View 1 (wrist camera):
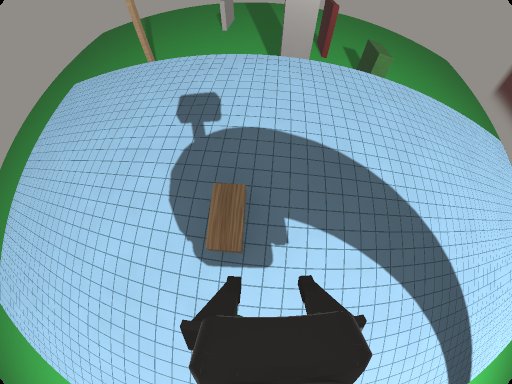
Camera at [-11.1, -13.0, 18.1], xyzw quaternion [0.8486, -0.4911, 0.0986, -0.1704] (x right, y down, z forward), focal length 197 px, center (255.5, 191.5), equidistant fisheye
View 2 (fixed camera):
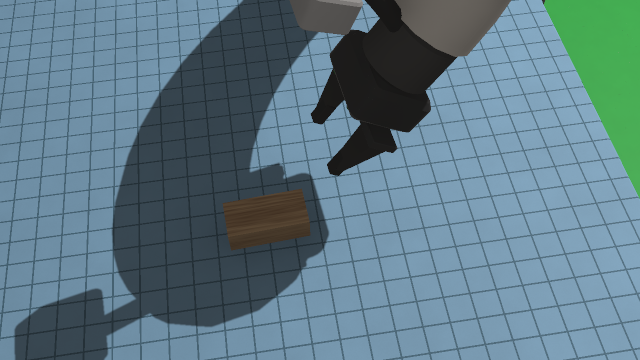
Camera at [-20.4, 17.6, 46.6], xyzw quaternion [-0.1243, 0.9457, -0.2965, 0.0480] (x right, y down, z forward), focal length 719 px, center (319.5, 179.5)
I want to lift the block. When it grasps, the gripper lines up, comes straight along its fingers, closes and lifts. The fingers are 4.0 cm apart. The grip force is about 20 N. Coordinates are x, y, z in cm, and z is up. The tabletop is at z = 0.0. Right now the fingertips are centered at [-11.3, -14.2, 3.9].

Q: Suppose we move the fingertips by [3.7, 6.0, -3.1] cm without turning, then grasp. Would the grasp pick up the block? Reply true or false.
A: true

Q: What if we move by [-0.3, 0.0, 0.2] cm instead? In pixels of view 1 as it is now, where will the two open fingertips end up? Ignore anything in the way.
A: [239, 284] and [296, 284]

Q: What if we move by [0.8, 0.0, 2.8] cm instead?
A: [245, 271] and [314, 270]

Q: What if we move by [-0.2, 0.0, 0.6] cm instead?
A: [239, 284] and [298, 283]

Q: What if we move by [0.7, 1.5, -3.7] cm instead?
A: [234, 263] and [279, 264]

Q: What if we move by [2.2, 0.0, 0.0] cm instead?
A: [257, 255] and [311, 254]
